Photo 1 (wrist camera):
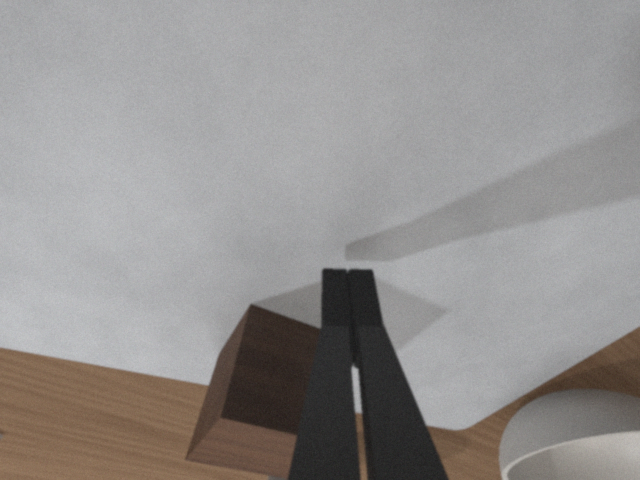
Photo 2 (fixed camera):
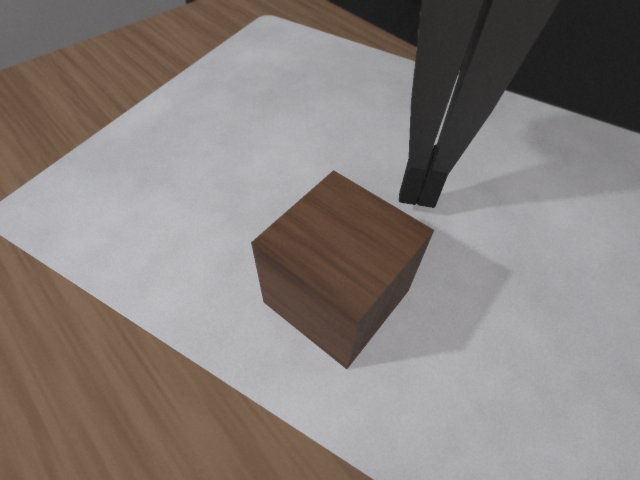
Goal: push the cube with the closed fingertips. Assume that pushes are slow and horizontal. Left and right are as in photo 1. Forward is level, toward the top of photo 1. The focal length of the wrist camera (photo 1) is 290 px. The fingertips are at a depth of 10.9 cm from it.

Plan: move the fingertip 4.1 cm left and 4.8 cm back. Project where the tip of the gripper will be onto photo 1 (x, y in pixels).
(254, 347)

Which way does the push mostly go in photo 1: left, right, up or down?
left

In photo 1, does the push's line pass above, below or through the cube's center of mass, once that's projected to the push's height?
Above it

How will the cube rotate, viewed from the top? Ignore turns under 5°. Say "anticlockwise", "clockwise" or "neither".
anticlockwise
